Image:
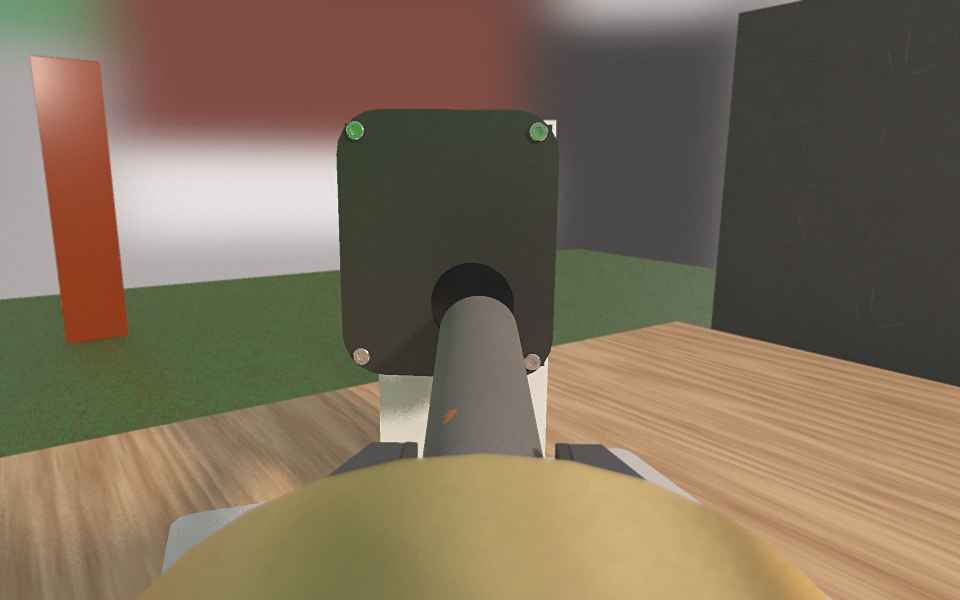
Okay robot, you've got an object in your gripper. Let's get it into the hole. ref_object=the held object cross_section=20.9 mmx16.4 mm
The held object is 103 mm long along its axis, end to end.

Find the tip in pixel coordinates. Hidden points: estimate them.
(478, 331)

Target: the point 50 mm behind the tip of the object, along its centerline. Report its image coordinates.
(481, 419)

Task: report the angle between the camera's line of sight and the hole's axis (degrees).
13°

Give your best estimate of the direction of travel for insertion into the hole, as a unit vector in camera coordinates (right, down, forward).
[0.07, -0.21, 0.98]

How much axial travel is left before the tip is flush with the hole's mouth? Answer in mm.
Can't tell exactly from nearly end-on: roughly 0 to 15 mm. A side view would help.

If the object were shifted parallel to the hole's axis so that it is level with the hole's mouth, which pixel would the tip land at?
(479, 329)

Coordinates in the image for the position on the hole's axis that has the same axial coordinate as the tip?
(471, 306)

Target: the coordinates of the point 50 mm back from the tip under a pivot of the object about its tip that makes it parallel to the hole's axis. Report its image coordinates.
(458, 395)

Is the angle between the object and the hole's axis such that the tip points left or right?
left

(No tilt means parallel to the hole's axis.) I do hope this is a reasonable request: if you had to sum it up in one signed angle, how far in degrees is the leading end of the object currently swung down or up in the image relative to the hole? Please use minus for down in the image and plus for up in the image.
+6°

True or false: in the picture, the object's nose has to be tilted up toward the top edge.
False

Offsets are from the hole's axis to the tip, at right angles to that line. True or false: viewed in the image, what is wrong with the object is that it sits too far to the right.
True

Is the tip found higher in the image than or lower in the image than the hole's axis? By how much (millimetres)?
lower, 7 mm

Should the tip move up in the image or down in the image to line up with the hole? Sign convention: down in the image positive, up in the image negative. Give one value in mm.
-7
